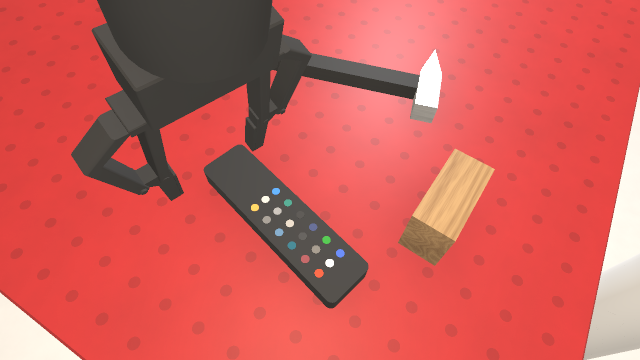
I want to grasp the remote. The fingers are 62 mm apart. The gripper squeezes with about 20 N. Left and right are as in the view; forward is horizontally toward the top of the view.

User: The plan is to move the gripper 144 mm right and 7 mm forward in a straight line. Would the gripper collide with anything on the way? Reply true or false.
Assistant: false
